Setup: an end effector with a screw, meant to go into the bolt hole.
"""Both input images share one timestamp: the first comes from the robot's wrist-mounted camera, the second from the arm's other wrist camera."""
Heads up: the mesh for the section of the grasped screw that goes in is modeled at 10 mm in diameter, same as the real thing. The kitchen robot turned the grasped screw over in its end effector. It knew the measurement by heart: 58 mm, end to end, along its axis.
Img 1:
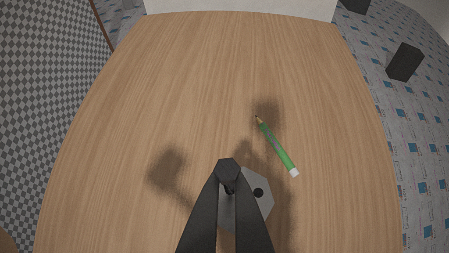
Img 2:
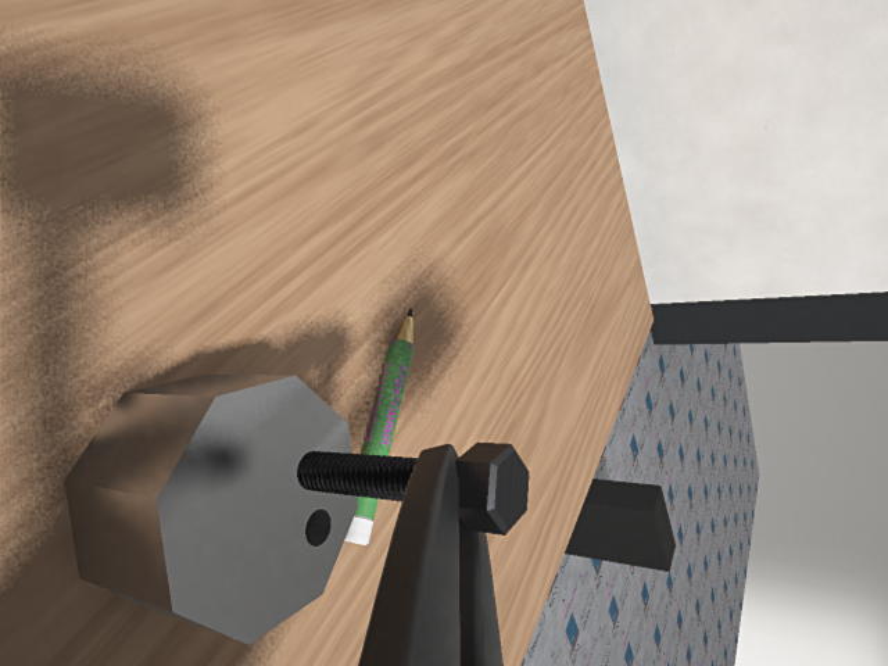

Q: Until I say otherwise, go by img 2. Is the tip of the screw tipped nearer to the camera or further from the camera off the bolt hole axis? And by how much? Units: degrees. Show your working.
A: Tip at [310, 470]
50 mm back along its center line: [479, 486]
If it were straight, that would be at [482, 492]
The difference has a component of 3.8 px nearer to the camera
At about 2.4 px/mm, that's 3.8 / 2.4 = 1.6 mm
Its tail end leans asin(1.6 / 50) = 2° that way, so its tip points further from the camera
Answer: Further, 2°

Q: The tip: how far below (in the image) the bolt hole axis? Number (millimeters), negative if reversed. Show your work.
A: Tip at [310, 470], bolt hole at [318, 527]
Gap along the axis ≈ 15.3 mm
Pushed straight in, it lands at [269, 465]
Its miss has a component of 53.7 px toward the top of the picture
Scale that way ≈ 3.79 px/mm
Offset = 53.7 / 3.79 = 14.2 mm
Answer: -14.2

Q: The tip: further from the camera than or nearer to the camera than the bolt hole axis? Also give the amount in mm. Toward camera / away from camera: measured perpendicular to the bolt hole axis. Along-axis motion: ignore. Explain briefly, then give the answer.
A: Img 2: tip at [310, 470], bolt hole at [318, 527]
Img 1: tip at [230, 190], bolt hole at [258, 192]
Let g be the gap along the axis, d the offset away from img 2's camera, and s the offset downward in img 2
s ≈ -14.2 mm
In img 2 it looks -5.2 mm out along the axis: 0.73 g + 0.68 d + 0.03 s = -5.2
In img 1 it looks -10.7 mm out along the axis: 0.26 g + 0.87 d - 0.42 s = -10.7
Solving: g = 15.7 mm, d = -23.8 mm
Answer: Nearer, 23.8 mm

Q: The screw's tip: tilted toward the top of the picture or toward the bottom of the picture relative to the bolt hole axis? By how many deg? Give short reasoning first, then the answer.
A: Tip at [310, 470]
50 mm back along its center line: [479, 486]
If it were straight, that would be at [482, 492]
The difference has a component of 5.2 px toward the top of the picture
At about 4.93 px/mm, that's 5.2 / 4.93 = 1.1 mm
Its tail end leans asin(1.1 / 50) = 1° that way, so its tip points toward the bottom of the picture
Answer: Down, 1°
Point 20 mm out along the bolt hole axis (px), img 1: [261, 187]
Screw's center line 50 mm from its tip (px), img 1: [227, 172]
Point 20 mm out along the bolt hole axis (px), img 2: [372, 538]
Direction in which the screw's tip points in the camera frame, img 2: [-0.82, 0.07, 0.57]
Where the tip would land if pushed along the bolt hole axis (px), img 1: [230, 193]
